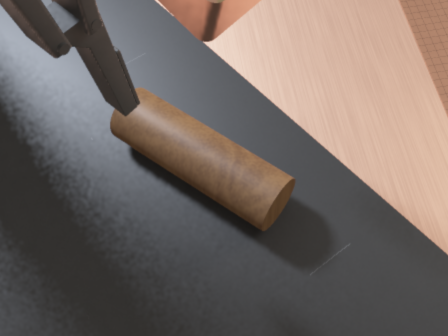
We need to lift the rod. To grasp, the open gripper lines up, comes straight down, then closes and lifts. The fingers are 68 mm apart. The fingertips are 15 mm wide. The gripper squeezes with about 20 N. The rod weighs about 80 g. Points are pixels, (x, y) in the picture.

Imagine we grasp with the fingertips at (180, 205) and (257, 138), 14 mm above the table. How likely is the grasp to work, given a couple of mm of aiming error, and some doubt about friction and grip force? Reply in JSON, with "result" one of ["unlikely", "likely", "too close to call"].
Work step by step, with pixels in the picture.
Way in: clear.
The fingers overlap it by 24 mm from their tips.
Width at the pads: 40 mm
Once gripped, the pads press on it about 10° from head-on.
Weight: about 80 g
Center of mass: (201, 156), 14 mm horizontally from the middle of where it's gripped
The pads can hold that.
Answer: {"result": "likely"}
